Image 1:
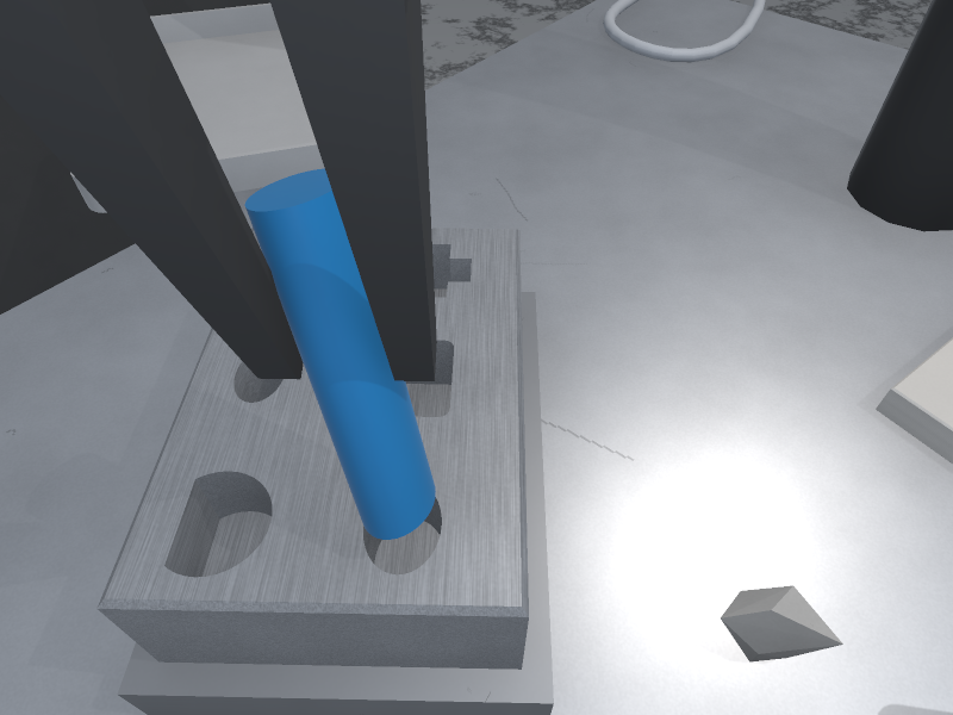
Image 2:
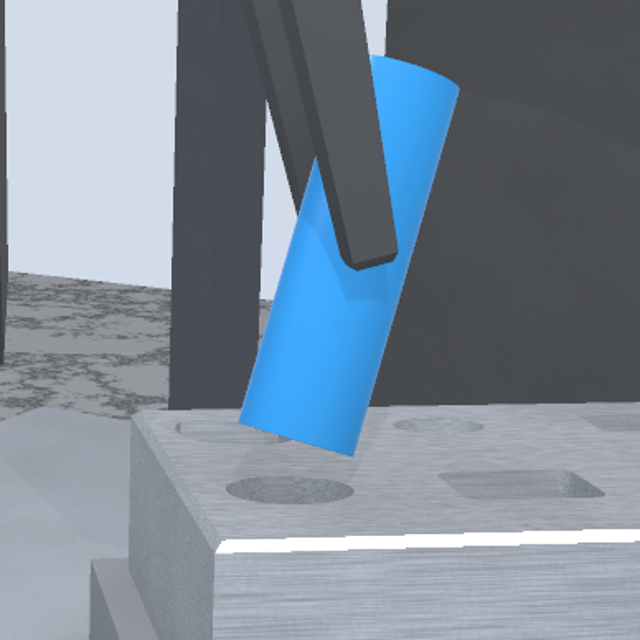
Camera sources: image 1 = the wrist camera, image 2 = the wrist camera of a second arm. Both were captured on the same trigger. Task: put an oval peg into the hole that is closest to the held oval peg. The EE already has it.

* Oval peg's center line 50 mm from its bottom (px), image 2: (384, 132)
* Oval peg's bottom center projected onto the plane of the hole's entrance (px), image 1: (402, 521)
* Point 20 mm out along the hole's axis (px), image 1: (391, 469)
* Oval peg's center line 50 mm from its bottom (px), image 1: (317, 252)
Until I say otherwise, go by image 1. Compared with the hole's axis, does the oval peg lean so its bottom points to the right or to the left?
Right
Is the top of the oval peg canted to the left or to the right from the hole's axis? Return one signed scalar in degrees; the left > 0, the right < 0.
5
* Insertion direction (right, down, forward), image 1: [0.00, 0.66, 0.75]
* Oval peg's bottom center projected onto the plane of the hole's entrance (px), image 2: (293, 489)
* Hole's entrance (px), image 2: (289, 489)
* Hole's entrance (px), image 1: (402, 524)
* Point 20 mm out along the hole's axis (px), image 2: (294, 363)
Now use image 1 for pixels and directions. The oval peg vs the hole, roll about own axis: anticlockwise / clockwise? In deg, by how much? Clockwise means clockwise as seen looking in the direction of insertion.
0 degrees
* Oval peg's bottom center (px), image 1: (398, 501)
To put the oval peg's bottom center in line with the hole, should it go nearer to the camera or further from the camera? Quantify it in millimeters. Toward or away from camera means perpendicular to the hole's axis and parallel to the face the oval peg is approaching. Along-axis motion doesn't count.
Nearer, 0.6 mm
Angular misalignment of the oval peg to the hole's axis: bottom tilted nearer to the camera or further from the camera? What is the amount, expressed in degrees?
Nearer, 20 degrees
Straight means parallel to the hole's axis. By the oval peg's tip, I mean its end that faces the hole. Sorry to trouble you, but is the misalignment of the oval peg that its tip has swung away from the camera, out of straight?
No
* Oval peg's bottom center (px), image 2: (295, 440)
